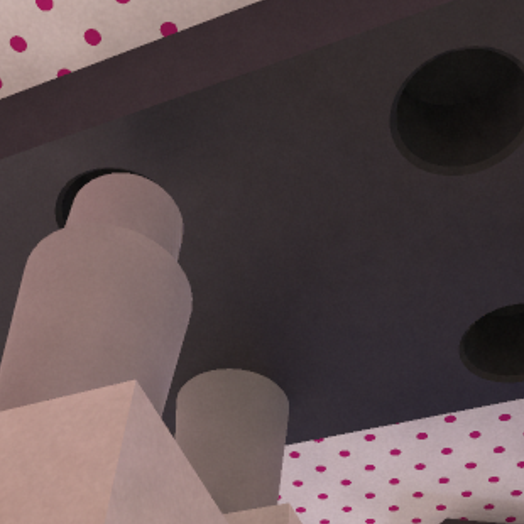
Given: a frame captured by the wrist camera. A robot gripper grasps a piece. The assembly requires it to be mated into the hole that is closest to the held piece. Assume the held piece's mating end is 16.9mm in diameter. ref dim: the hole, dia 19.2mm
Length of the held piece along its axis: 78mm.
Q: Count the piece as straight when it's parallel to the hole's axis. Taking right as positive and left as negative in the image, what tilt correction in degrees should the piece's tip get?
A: -3°
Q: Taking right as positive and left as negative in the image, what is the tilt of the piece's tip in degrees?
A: 3°
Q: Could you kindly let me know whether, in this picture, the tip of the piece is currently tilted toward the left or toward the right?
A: The tip is tilted toward the right.
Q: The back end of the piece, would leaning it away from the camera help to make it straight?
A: Yes
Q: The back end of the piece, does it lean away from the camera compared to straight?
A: No
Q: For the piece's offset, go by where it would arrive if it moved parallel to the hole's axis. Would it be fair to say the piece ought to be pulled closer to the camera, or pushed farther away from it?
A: pushed
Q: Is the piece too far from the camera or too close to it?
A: Too close to the camera, by 12 mm.
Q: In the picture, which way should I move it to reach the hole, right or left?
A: left
